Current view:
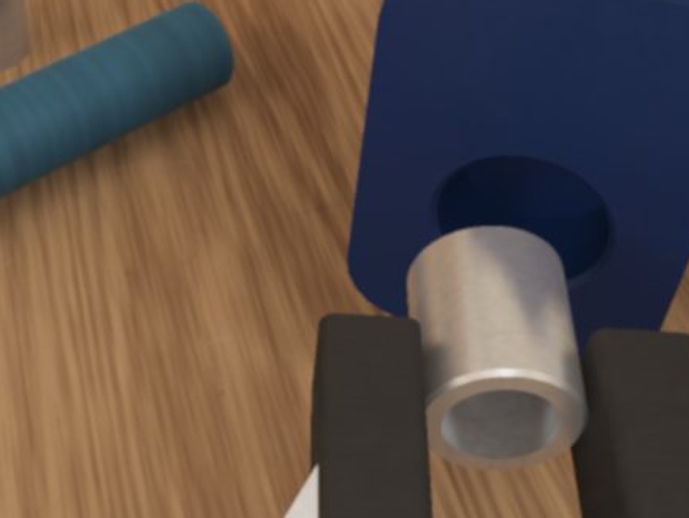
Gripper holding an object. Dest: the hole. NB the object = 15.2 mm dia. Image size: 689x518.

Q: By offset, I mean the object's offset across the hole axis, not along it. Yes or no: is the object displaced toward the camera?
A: Yes
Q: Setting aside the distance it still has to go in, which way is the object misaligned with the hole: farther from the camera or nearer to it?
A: Nearer
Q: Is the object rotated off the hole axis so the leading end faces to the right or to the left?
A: left
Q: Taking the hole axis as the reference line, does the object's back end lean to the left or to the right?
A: right
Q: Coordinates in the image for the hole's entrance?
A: (519,228)
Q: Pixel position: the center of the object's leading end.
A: (484,280)
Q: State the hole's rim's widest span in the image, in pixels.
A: 174 px
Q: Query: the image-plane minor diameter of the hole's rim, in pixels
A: 125 px
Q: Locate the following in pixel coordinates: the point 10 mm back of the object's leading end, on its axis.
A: (493,357)
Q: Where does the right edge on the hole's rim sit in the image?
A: (604,251)
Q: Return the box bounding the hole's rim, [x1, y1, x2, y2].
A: [435, 161, 607, 290]
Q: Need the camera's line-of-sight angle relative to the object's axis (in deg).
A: 47°
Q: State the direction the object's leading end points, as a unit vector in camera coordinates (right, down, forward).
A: [0.09, -0.73, 0.68]
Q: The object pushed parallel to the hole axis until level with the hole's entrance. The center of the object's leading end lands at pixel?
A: (508,202)
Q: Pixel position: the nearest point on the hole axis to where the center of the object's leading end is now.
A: (496,306)
